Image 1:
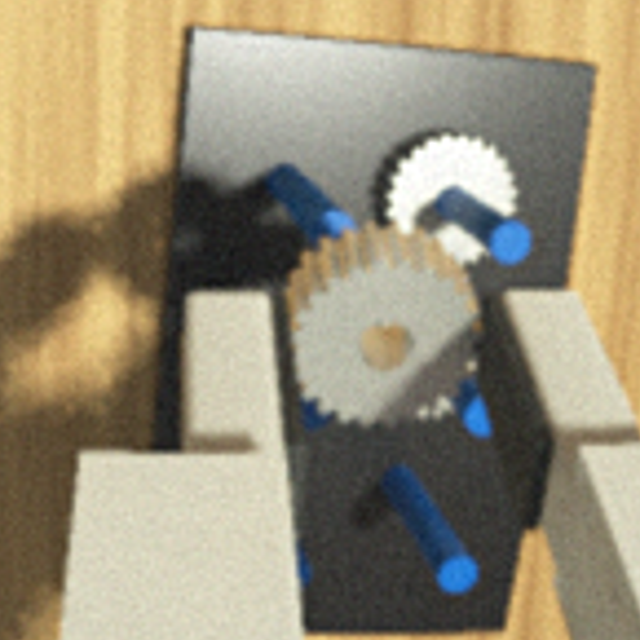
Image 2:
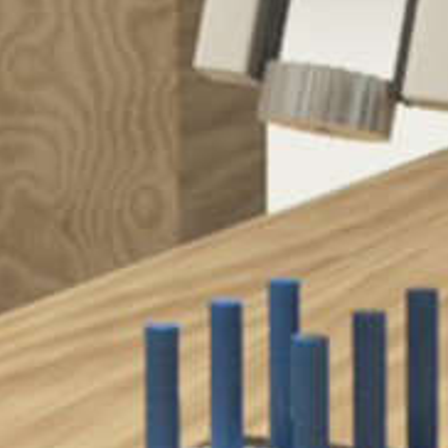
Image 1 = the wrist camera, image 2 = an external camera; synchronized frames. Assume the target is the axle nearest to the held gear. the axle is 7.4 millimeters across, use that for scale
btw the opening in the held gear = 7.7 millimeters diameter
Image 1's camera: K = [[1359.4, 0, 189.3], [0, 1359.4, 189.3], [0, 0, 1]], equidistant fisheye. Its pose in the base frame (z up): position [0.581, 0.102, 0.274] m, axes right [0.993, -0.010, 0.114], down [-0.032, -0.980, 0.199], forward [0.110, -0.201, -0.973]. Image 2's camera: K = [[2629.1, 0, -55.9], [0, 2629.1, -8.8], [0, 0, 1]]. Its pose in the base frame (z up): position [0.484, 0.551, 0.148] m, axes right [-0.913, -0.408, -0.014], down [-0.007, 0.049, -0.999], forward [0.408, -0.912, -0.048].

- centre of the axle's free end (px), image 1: [333, 232]
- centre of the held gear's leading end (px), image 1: [376, 304]
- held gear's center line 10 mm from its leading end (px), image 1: [384, 342]
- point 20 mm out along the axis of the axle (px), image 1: [360, 261]
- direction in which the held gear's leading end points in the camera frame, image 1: [0.00, -0.44, 0.90]
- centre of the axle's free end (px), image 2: [310, 337]
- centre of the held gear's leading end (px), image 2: [324, 129]
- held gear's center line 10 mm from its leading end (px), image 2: [332, 80]
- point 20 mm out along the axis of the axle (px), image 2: [309, 237]
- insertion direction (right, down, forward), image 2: [0.01, 1.00, 0.05]
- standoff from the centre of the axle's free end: 41 mm
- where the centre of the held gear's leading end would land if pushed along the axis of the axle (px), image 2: [325, 337]
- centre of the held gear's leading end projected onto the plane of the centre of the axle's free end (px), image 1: [316, 236]
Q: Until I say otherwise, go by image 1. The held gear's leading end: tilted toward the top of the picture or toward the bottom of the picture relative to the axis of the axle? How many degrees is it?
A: 15° up
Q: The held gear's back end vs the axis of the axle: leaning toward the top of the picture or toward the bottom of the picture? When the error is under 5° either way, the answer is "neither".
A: down
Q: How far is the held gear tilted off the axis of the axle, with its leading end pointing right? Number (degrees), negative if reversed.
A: 6
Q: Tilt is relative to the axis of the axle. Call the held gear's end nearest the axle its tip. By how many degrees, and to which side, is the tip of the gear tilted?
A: 6° to the right
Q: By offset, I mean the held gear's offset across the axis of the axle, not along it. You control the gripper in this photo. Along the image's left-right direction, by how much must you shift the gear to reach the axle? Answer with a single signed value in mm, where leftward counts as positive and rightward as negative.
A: -3 mm
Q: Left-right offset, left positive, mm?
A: 3 mm
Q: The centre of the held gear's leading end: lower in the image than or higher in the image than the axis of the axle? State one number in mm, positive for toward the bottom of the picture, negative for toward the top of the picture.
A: 1
